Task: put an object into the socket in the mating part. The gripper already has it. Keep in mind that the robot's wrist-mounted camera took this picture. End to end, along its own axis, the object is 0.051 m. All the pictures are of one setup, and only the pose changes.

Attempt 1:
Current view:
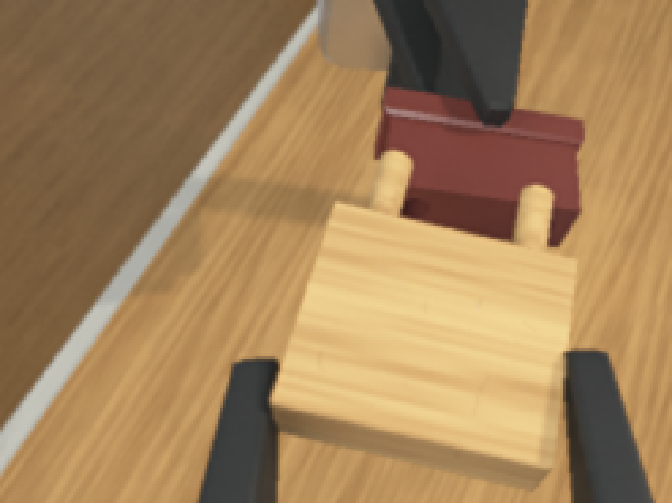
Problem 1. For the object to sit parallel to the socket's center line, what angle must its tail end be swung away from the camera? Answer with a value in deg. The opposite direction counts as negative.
2
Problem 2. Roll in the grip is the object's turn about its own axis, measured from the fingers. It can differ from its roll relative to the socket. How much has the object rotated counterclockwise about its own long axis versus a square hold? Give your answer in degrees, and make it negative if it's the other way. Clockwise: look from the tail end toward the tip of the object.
-8
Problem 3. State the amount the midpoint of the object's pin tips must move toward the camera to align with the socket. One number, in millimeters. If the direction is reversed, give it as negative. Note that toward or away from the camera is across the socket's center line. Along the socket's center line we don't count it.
-19.9
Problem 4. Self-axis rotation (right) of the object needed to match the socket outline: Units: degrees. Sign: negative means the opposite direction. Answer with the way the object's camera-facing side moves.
4
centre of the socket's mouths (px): [477, 217]

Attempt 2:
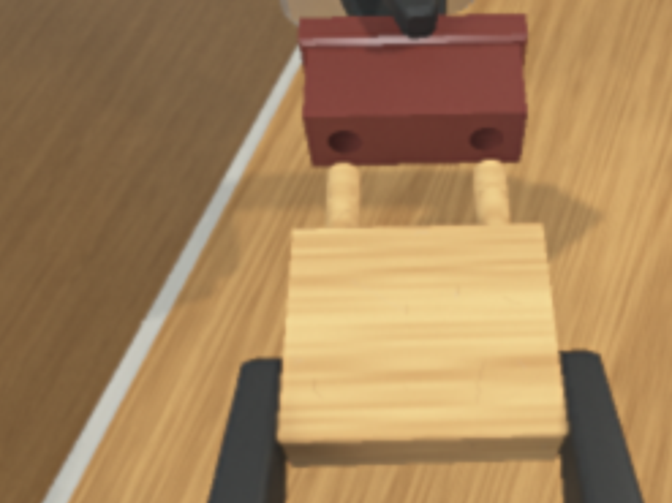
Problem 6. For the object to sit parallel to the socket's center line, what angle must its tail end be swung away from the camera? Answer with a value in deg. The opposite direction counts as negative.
0
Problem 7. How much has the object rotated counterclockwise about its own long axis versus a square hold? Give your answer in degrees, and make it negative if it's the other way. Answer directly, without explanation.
0
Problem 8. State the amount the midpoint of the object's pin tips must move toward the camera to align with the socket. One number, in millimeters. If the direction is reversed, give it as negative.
0.0
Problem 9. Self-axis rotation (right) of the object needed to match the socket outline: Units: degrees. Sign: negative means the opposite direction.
0
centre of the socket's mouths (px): [415, 140]

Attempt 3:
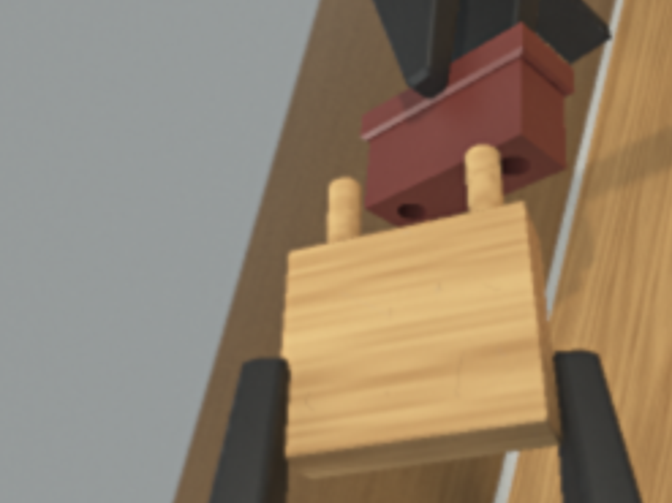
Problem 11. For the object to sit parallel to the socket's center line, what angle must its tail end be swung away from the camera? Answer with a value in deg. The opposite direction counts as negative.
5
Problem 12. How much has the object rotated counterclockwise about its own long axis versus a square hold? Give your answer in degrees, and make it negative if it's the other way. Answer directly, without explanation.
19
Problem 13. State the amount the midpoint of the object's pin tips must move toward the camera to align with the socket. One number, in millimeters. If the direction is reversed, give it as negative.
-11.4
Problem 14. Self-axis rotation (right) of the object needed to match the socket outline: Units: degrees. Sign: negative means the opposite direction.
-24
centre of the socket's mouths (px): [460, 190]

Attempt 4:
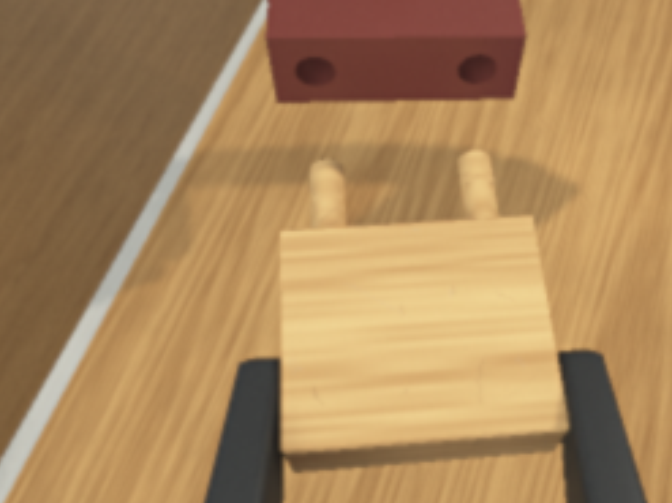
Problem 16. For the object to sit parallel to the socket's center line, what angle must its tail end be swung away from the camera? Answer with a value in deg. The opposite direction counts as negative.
-3
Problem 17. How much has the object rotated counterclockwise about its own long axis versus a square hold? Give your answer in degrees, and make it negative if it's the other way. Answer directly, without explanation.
-1
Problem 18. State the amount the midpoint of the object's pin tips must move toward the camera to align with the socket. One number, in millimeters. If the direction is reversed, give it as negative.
17.5
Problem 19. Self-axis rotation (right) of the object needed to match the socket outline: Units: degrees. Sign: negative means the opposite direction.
1
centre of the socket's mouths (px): [397, 70]

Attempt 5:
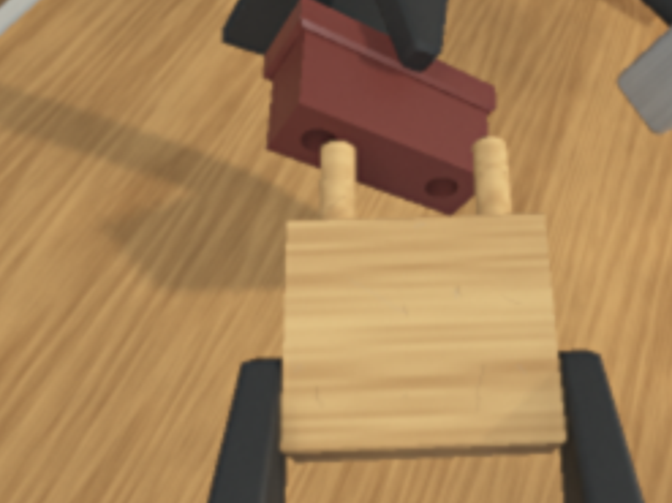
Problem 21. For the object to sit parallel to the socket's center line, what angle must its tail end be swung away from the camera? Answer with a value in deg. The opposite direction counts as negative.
-11
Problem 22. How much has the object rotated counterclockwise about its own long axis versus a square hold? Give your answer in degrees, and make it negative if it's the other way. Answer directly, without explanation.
0
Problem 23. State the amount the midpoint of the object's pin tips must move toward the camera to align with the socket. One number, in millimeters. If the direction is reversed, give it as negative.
-9.0
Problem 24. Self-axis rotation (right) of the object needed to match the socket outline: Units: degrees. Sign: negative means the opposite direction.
33
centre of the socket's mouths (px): [382, 165]

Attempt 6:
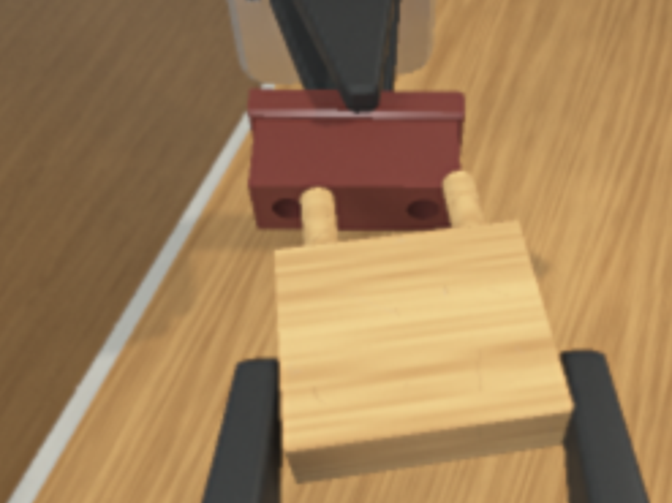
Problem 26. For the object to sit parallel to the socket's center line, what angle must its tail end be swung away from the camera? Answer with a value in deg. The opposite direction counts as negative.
5
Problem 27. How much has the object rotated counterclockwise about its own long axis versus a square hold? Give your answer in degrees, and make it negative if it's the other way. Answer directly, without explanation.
0
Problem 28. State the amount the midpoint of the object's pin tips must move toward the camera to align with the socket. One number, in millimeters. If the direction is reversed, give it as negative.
-8.9
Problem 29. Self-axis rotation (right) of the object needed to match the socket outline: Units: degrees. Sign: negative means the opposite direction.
3
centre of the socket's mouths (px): [356, 209]

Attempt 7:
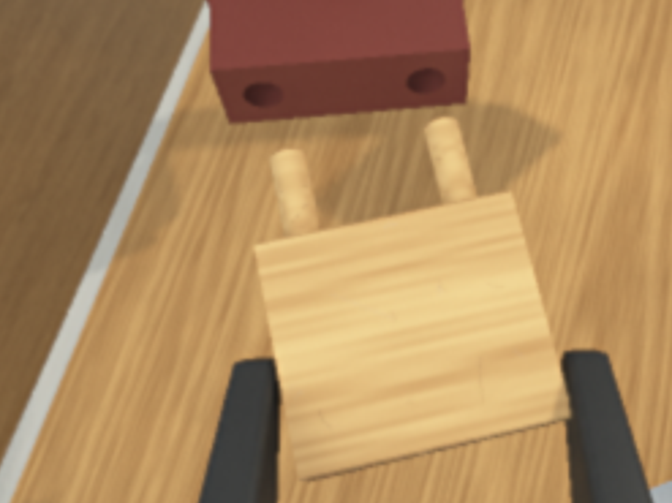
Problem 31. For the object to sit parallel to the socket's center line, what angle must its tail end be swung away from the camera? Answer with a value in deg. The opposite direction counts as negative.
-10
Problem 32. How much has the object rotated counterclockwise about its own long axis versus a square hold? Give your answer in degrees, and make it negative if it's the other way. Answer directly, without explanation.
-2
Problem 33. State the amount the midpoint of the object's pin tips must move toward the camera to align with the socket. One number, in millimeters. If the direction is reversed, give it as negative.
7.2
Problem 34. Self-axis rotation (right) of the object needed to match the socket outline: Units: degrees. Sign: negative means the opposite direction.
0
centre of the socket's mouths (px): [345, 88]
